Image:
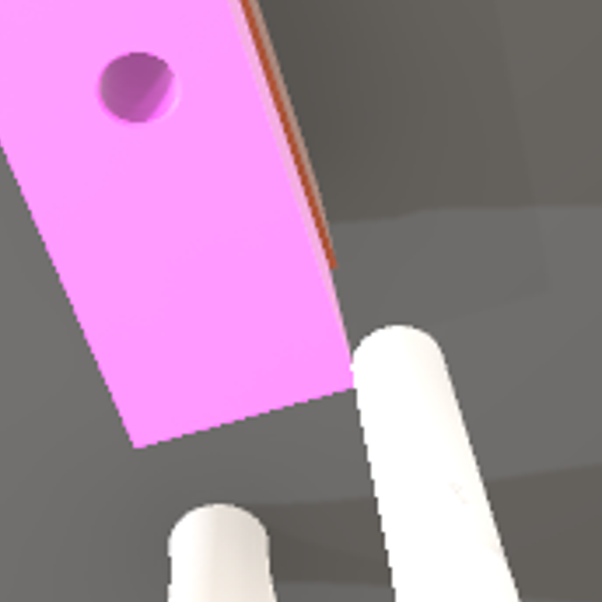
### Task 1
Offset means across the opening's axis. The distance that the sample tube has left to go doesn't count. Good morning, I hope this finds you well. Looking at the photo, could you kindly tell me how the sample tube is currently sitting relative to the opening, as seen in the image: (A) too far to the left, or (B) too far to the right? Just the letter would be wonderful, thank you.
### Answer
B

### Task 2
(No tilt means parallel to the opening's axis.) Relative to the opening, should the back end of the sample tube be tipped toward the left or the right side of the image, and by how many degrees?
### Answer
Toward the right side, 2 degrees

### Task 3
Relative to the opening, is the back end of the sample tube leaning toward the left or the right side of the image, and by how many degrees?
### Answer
Toward the left side, 2 degrees

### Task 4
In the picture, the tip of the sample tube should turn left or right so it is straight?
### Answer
left

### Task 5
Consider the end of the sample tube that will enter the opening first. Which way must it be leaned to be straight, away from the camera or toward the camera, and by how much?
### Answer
Toward the camera, 5°

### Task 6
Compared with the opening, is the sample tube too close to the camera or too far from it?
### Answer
Too far

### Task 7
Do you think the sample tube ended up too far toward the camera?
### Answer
No
